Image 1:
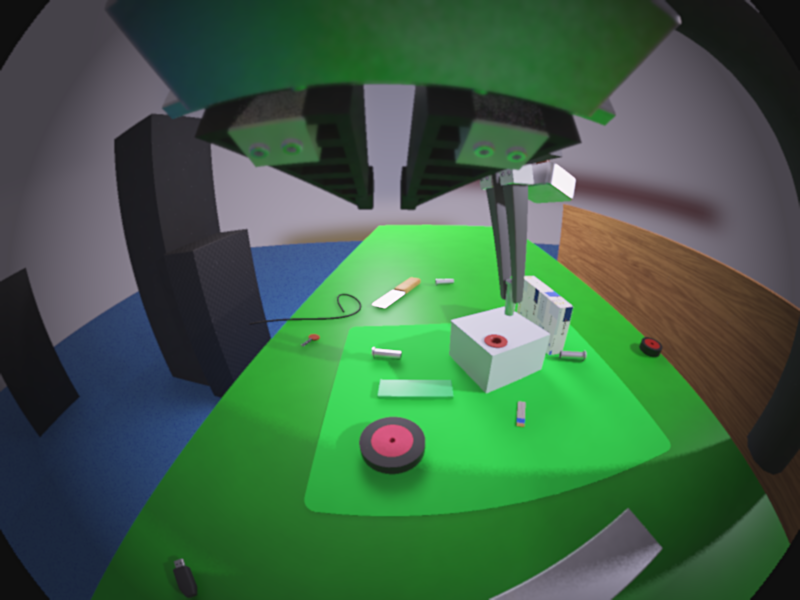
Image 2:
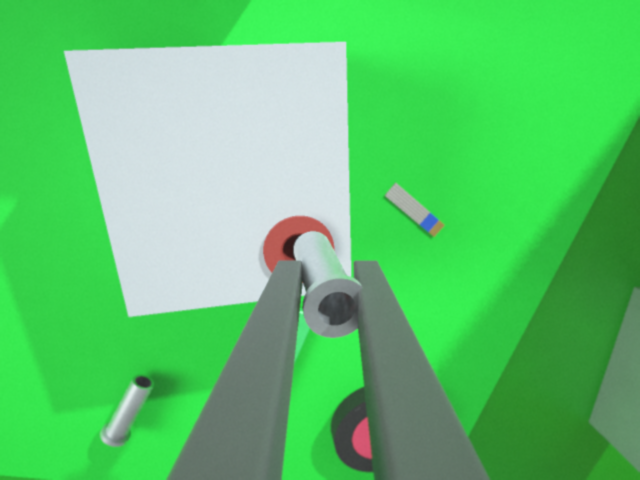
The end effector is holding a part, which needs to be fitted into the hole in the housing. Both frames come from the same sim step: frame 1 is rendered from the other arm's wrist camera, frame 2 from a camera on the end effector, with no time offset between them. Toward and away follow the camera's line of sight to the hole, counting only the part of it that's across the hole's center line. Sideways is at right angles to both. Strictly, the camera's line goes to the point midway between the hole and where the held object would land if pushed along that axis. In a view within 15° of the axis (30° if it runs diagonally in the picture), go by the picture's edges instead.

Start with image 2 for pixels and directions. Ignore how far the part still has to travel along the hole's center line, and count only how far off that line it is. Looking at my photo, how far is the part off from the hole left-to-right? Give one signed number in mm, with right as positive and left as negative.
+4 mm
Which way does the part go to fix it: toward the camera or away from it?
Away from the camera, 10 mm.
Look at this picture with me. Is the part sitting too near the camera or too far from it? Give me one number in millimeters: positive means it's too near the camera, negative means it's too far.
+10 mm
